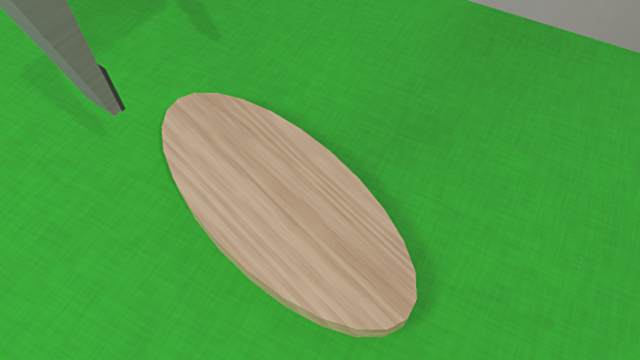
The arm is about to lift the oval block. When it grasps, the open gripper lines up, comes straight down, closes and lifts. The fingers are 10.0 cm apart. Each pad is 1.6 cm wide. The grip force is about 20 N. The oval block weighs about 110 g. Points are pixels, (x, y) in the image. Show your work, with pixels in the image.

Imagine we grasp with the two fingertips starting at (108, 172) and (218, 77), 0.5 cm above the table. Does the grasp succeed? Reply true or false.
Way in: clear.
The fingers overlap it by 0.9 cm from their tips.
They meet a corner or a slope.
That's too steep for friction to hold.
Answer: false
